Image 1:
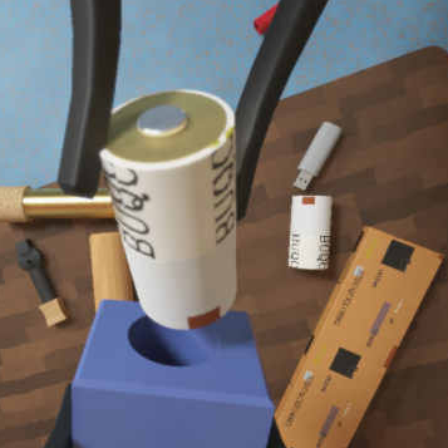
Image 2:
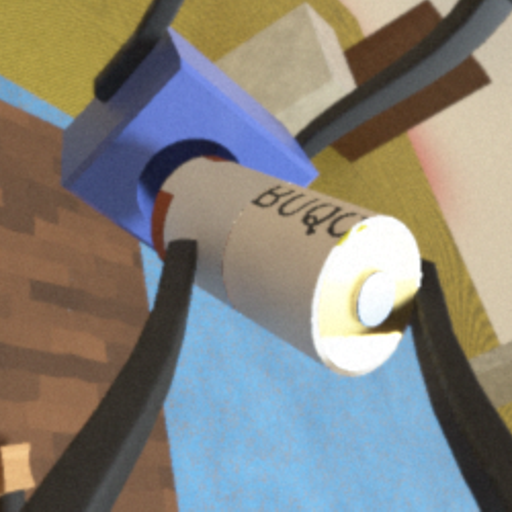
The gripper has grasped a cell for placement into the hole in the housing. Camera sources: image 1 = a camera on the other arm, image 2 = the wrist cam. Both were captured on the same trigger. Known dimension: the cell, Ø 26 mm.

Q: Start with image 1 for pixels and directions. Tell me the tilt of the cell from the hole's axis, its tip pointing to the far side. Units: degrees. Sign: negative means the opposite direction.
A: 25
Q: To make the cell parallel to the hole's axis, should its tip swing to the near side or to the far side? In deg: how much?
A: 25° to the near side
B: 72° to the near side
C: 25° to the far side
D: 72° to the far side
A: A
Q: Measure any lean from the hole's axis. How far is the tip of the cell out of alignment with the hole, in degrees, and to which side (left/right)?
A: 9 degrees, right
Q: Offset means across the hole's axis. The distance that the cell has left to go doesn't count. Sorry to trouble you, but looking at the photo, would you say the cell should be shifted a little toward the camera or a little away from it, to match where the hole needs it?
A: away
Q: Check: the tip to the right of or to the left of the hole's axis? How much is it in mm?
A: Right, 2.2 mm
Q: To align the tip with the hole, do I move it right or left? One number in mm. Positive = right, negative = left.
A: -2.2
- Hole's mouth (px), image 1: (173, 336)
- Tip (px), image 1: (186, 288)
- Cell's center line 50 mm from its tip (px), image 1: (162, 124)
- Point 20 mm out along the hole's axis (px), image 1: (179, 274)
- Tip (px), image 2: (201, 214)
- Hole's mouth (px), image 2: (191, 188)
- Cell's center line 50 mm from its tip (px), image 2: (371, 296)
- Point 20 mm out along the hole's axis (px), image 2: (205, 232)
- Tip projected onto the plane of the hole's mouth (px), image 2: (189, 178)
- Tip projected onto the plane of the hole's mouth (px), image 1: (180, 340)
